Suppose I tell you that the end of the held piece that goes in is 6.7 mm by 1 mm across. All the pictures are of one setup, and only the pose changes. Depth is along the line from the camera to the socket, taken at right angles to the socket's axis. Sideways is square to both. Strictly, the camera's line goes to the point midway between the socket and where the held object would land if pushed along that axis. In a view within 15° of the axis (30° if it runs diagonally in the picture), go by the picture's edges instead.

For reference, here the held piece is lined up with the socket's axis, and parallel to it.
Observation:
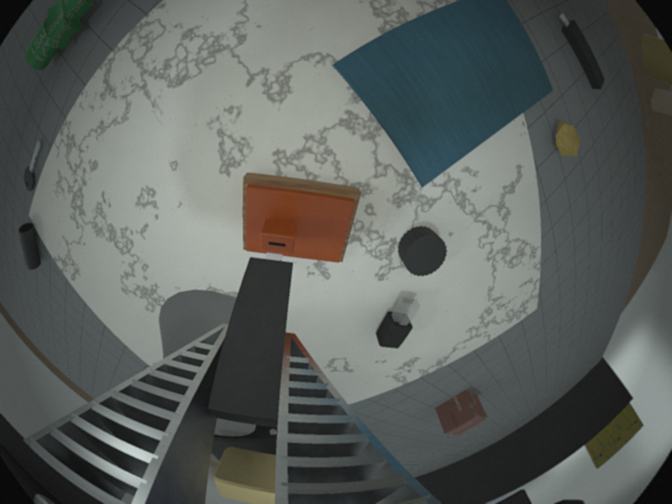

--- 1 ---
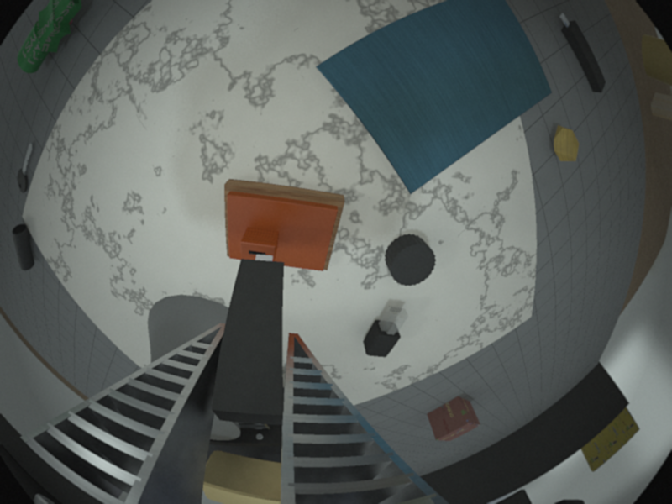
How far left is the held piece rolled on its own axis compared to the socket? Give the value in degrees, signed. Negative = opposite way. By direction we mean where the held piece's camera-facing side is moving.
+1
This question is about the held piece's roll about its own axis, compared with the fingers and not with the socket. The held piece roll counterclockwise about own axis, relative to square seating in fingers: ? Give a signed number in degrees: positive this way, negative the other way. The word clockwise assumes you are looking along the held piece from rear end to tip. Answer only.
0
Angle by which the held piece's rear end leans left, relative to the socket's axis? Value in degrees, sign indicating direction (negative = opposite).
-4
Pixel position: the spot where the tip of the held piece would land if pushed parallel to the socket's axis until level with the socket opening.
[265, 252]
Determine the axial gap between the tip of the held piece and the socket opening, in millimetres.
2.5

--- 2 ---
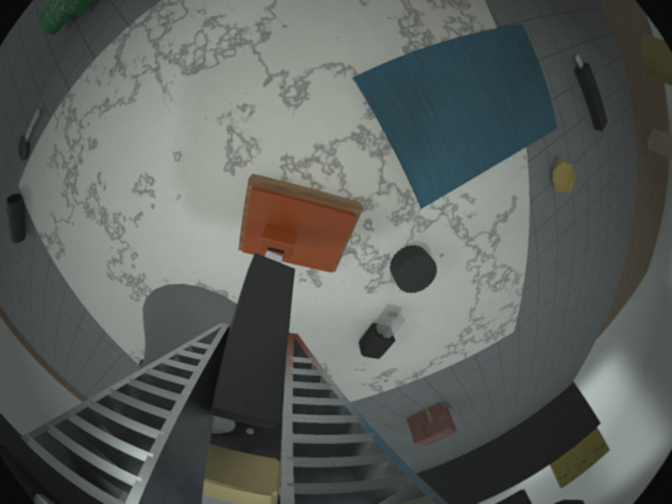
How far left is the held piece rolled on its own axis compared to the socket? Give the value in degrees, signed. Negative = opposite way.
-11
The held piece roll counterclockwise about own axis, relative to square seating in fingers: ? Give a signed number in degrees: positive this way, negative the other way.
-19
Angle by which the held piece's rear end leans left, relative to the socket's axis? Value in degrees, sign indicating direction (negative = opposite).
0
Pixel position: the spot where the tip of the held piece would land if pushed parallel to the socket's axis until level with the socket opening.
[276, 246]
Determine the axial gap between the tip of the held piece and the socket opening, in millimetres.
5.7

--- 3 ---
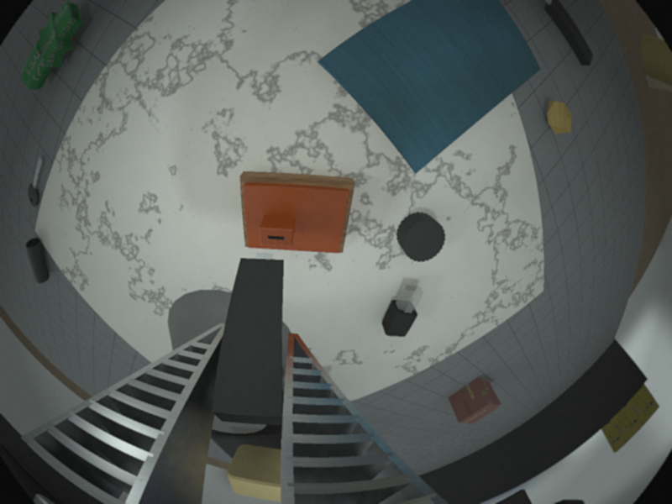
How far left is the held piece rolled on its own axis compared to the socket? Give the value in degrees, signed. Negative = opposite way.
-1
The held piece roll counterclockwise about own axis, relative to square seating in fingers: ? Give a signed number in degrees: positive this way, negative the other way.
+3
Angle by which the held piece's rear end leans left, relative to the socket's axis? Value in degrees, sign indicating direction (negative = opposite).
-4
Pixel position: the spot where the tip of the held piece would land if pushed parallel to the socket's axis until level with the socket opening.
[269, 238]
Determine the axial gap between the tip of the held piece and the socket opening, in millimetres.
11.5

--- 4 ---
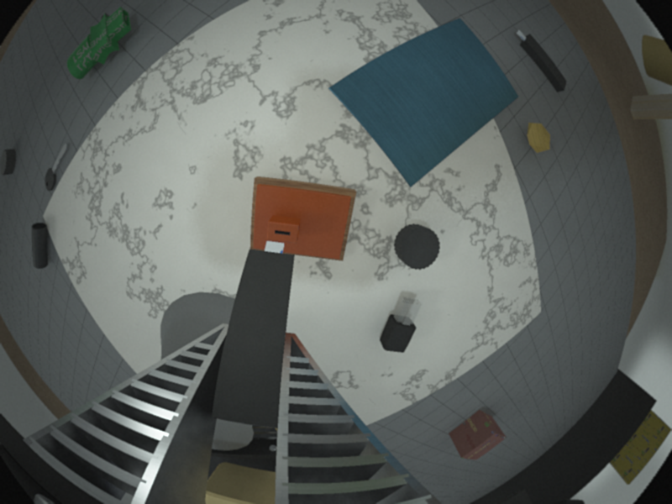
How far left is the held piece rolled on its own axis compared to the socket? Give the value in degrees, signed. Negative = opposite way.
-1
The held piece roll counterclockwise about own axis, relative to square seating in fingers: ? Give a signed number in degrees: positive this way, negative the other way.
0
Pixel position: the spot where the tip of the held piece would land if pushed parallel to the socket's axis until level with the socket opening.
[283, 225]
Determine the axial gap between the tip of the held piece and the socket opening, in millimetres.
21.9

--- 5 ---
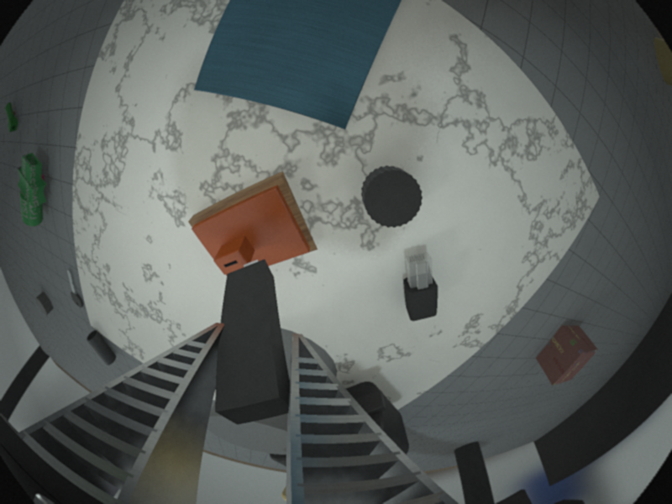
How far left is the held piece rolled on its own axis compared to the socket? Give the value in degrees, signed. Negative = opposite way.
-6
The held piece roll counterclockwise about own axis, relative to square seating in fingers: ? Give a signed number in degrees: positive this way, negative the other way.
+26
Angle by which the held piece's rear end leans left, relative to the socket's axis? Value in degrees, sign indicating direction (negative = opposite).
-8
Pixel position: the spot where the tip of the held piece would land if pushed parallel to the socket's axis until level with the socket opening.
[252, 259]
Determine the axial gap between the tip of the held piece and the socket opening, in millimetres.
2.7

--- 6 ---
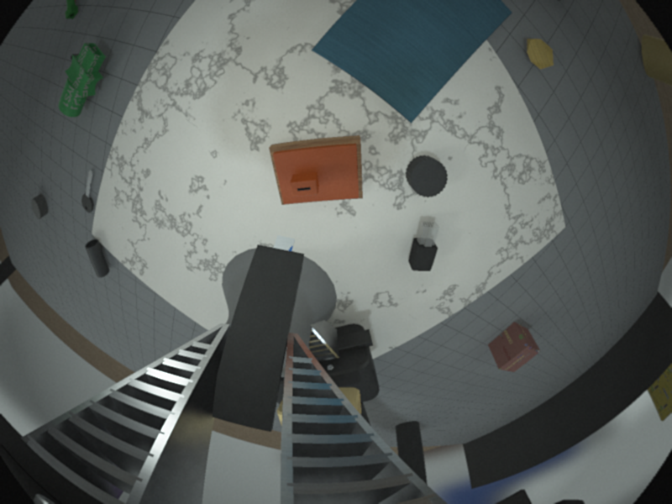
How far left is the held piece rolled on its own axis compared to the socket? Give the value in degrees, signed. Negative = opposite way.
-16
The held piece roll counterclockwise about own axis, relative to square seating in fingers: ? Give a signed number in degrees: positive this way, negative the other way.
+1
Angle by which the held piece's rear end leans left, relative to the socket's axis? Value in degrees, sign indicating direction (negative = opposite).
+3
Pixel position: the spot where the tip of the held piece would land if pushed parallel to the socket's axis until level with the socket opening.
[301, 178]
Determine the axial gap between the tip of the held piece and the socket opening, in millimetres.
52.2

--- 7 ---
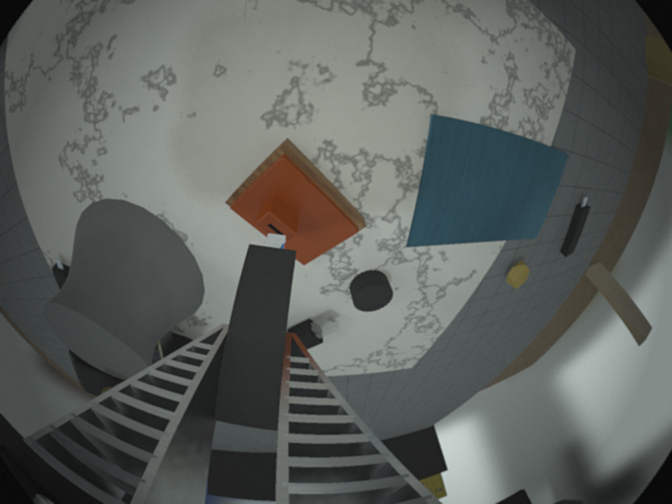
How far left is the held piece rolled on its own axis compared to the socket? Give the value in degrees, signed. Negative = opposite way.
+39
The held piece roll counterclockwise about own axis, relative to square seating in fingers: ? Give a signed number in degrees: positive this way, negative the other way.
0
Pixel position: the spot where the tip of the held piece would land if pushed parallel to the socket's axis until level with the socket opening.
[279, 225]
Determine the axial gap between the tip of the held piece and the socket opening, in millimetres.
5.7
